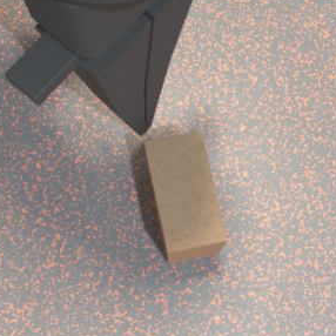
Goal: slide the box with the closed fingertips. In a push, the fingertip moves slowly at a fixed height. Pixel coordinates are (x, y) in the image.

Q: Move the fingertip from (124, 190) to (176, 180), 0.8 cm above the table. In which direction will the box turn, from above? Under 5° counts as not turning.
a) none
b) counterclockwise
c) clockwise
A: c
